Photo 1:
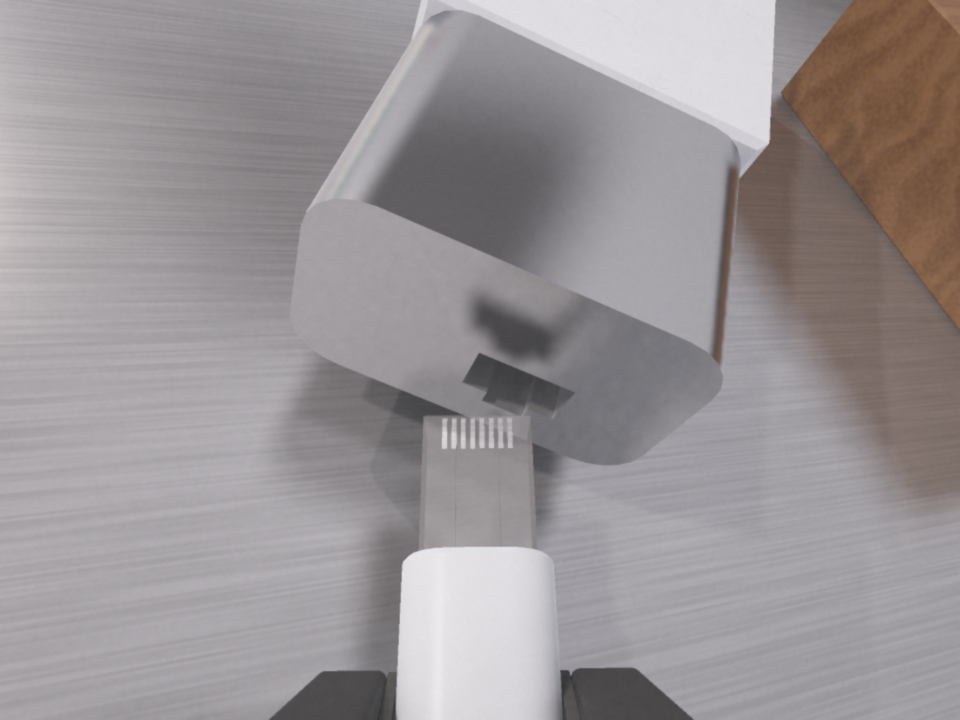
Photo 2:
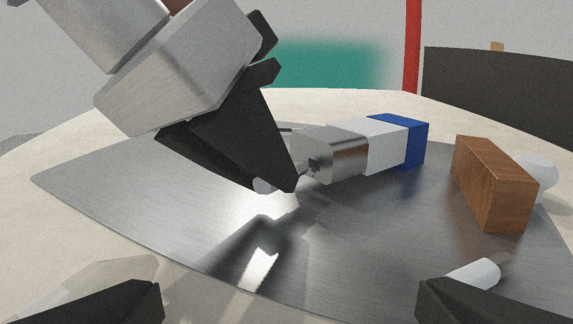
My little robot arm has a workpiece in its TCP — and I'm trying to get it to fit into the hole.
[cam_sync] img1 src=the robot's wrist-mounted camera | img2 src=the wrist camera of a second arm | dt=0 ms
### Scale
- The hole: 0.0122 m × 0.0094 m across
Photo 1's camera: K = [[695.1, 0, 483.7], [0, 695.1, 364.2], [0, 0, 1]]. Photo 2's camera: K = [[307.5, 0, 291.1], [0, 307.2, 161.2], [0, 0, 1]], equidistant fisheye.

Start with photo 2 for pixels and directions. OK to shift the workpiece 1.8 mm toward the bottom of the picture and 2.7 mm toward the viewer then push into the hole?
No. Swing the workpiece's back end 8 deg toward the top of the picture and 15 deg away from the viewer, pivoting on its tip. Roll it 17 deg clockwise, as seen from its back end. Then make that move, and push it straight in.
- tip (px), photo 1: [477, 427]
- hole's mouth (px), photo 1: [517, 387]
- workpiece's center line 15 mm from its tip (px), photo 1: [478, 561]
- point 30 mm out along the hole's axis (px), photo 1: [443, 640]
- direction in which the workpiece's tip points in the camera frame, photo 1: [-0.01, -0.86, 0.50]
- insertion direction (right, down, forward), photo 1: [0.26, -0.78, 0.57]
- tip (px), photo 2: [302, 165]
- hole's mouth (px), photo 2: [313, 164]
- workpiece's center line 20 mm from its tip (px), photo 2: [285, 174]
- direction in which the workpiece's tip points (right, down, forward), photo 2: [0.59, -0.28, 0.75]
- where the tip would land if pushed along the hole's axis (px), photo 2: [311, 162]
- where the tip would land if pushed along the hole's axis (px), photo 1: [493, 375]
